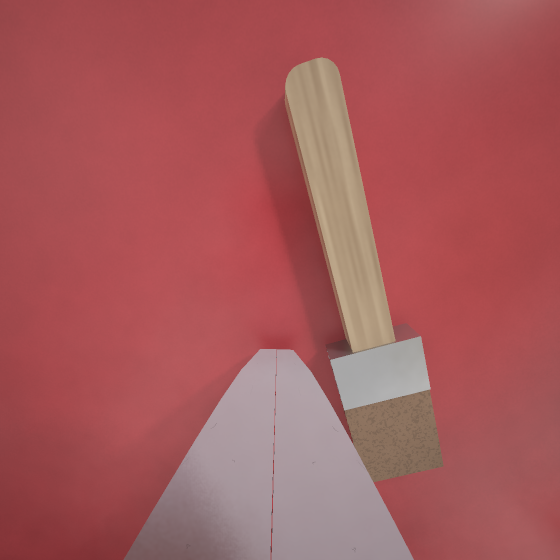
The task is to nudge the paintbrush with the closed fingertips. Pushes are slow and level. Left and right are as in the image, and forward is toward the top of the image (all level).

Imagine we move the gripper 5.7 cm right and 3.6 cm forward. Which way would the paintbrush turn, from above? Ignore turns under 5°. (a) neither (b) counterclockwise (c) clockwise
c
